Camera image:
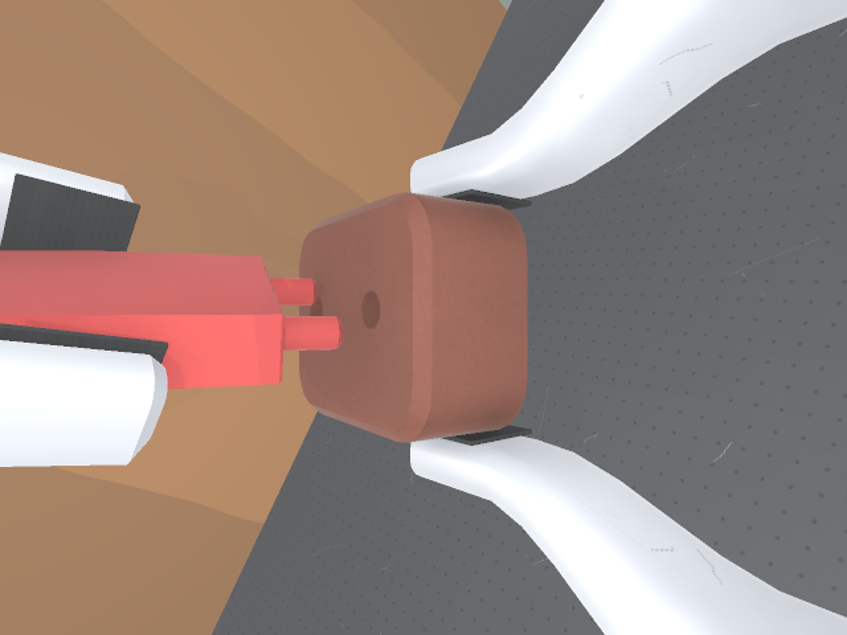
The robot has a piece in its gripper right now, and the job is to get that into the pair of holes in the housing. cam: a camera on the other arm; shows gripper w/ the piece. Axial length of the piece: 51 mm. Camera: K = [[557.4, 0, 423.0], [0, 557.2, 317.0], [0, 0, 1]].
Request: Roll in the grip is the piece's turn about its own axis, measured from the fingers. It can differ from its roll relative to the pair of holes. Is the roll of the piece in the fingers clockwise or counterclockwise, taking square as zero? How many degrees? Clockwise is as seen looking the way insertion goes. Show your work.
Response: Across its tip, its midline runs from (325, 323) to (327, 296)
Square in the fingers, that would run from (324, 321) to (327, 298)
So it's rolled about 19° counterclockwise
Final answer: 19° counterclockwise

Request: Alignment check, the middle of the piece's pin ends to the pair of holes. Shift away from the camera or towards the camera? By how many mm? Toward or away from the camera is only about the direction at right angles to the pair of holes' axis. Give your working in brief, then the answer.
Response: Tip at (326, 310), pair of holes at (340, 310)
Gap along the axis ≈ 2.4 mm
Pushed straight in, it lands at (340, 310)
Its miss has a component of 0.0 px away from the camera
Scale that way ≈ 2.72 px/mm
Offset = 0.0 / 2.72 = 0.0 mm
Final answer: 0.0 mm

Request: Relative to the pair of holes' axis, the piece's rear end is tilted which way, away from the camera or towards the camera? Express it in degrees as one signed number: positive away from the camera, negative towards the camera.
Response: 12

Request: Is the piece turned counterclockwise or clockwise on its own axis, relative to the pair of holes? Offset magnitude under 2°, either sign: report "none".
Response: Clockwise

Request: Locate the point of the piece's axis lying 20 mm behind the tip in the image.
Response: (184, 310)

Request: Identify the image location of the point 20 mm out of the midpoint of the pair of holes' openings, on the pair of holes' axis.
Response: (205, 309)

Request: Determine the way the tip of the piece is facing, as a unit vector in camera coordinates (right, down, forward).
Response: [0.93, -0.01, 0.36]
